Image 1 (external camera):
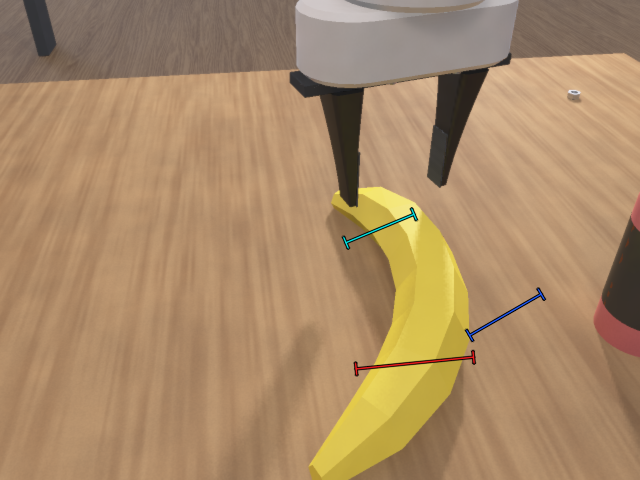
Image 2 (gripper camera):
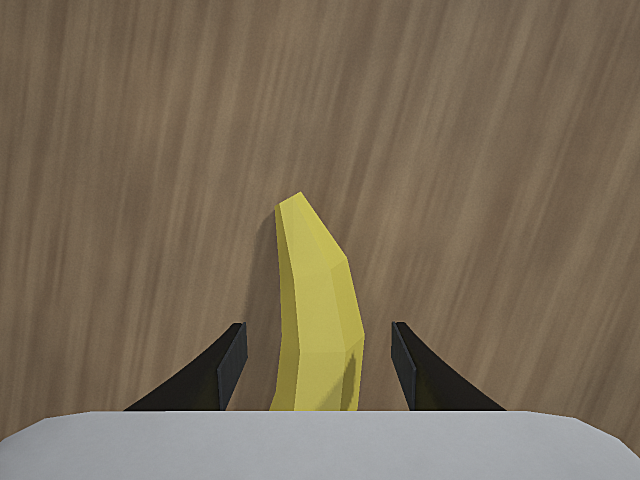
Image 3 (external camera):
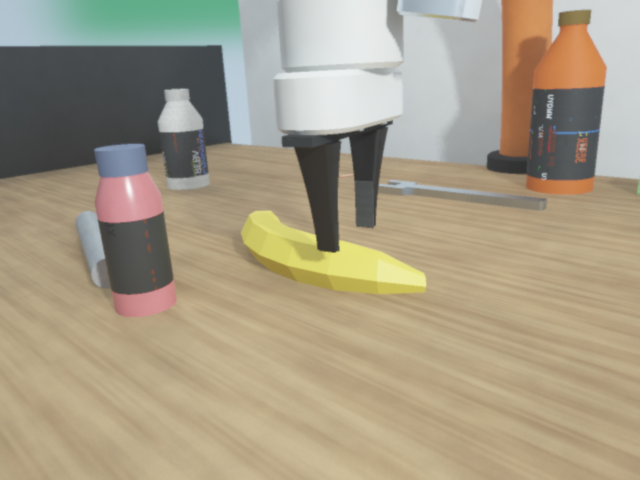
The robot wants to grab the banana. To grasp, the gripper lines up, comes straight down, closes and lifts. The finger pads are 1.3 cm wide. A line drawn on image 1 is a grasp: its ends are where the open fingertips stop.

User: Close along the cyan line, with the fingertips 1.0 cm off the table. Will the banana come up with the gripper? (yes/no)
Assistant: yes
